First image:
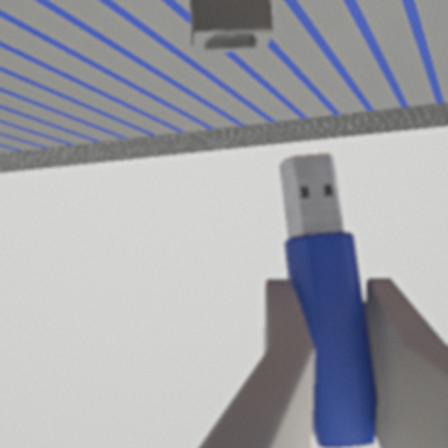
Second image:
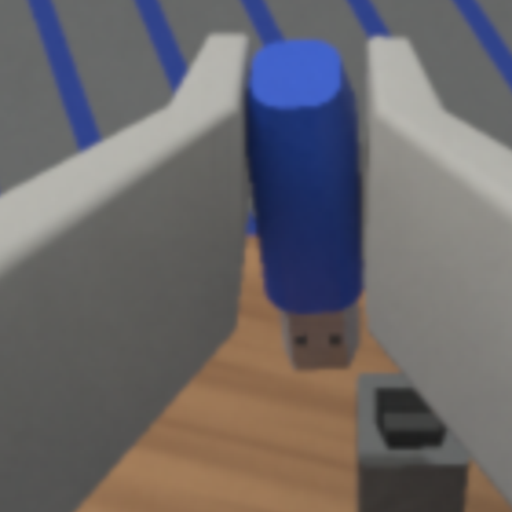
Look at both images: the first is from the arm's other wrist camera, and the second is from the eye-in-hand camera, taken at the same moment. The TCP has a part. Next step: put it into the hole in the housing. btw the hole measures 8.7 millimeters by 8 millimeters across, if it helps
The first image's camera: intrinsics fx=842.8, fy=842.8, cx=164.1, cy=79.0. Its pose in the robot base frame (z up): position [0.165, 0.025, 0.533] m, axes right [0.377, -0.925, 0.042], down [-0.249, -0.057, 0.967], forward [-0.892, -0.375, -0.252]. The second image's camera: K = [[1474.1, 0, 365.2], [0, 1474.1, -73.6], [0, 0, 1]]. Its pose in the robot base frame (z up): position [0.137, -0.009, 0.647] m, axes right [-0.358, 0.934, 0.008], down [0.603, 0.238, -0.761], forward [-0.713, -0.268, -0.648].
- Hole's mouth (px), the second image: (412, 417)
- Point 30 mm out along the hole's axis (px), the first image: (243, 226)
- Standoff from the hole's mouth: 20.1 mm
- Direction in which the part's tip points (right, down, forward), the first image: [-0.09, -0.96, 0.26]
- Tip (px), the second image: (321, 340)
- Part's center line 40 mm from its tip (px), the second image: (296, 81)
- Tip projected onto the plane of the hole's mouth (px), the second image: (323, 443)
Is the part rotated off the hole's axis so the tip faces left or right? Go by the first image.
Left
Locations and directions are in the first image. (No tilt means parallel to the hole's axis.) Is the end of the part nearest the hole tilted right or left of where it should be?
left
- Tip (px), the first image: (307, 157)
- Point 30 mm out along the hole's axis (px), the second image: (421, 257)
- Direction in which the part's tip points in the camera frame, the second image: [0.04, 0.75, 0.66]
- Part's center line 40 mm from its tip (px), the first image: (344, 435)
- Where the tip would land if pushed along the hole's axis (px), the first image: (296, 33)
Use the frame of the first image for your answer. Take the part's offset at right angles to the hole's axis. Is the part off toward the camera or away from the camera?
toward the camera
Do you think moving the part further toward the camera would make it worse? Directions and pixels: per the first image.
Yes
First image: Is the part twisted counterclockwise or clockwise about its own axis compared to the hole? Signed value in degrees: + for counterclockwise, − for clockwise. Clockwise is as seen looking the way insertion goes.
-1
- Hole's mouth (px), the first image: (231, 41)
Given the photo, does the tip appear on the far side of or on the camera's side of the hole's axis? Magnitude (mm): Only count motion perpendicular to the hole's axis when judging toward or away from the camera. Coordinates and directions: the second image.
Camera's side, 3.5 mm
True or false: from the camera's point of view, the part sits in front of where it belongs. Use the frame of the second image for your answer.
True
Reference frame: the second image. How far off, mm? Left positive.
10.1 mm
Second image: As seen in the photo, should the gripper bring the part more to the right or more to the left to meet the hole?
It should bring it more to the right.
